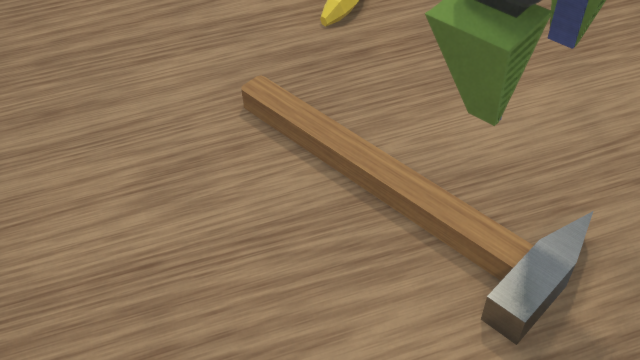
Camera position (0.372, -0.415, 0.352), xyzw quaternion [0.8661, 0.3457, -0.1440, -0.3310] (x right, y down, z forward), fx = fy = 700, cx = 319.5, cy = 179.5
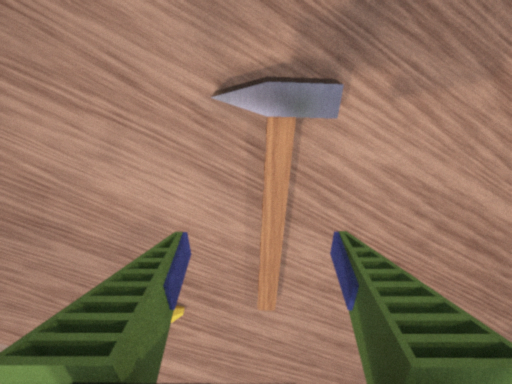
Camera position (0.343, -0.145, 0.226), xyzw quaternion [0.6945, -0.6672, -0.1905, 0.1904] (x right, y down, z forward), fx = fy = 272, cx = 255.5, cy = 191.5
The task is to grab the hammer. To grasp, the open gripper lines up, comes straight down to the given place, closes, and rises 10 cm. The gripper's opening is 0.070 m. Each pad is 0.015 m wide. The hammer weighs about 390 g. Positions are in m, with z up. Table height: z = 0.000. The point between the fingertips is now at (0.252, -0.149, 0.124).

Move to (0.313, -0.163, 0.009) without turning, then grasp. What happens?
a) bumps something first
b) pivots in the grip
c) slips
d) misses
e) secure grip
a
